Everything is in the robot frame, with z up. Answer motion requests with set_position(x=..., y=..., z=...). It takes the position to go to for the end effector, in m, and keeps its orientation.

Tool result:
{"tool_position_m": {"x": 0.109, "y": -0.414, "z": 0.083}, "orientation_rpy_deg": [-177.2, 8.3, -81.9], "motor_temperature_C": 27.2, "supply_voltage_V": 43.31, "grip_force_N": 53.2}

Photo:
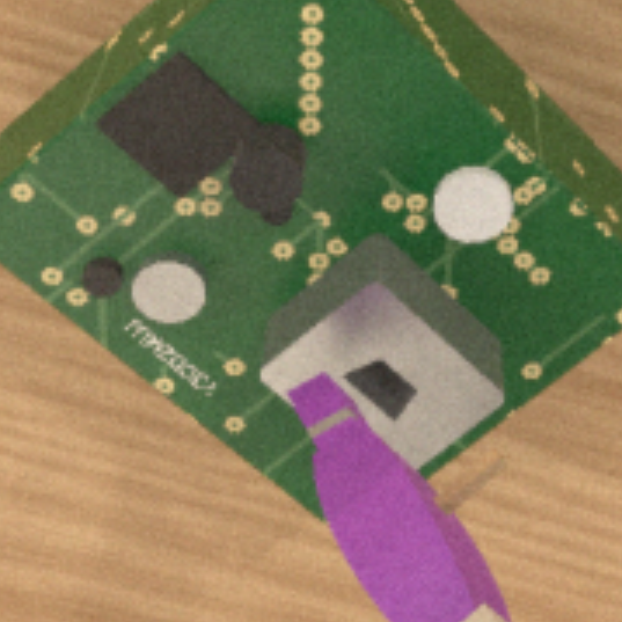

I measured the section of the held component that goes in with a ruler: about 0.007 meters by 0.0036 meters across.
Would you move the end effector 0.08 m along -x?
set_position(x=0.029, y=-0.414, z=0.083)
